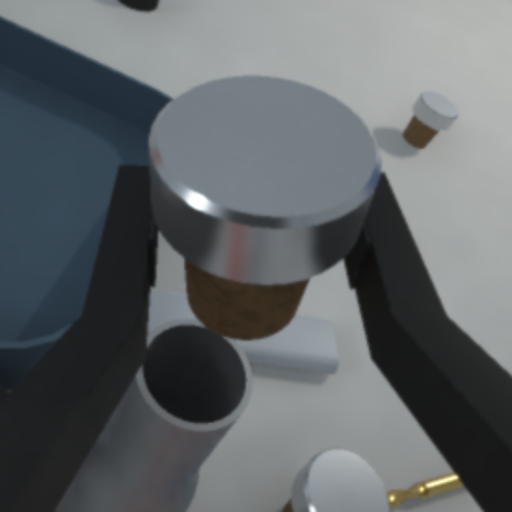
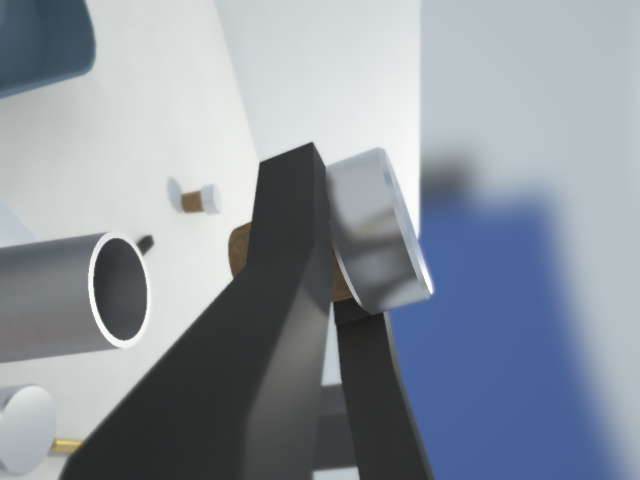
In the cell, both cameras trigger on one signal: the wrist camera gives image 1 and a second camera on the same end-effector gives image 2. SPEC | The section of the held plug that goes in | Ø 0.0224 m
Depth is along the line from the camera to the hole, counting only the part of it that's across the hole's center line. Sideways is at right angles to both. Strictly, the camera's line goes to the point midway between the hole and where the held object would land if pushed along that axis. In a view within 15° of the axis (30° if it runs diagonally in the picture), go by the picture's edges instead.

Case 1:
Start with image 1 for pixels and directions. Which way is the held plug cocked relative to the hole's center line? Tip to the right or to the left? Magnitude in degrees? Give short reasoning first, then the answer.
Tip at (243, 291)
30 mm back along its center line: (262, 163)
If it were straight, that would be at (315, 169)
The difference has a component of 47.5 px to the left
At about 7.1 px/mm, that's 47.5 / 7.1 = 6.7 mm
Its rear end leans asin(6.7 / 30) = 13° that way, so its tip points to the right
Answer: Right, 13 deg

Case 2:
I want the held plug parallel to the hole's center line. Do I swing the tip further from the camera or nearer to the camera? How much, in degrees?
Nearer, 7 deg
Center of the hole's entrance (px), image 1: (195, 371)
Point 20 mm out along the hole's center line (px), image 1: (226, 319)
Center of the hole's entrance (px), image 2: (123, 288)
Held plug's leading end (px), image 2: (252, 271)
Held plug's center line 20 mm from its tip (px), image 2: (338, 243)
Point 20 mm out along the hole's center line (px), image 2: (211, 276)
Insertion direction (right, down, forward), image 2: [-0.99, 0.14, 0.07]
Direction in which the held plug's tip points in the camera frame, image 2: [-0.92, 0.30, 0.26]
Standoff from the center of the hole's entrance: 29.2 mm
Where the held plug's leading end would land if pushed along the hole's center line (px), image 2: (123, 288)
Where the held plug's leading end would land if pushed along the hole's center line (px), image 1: (195, 371)
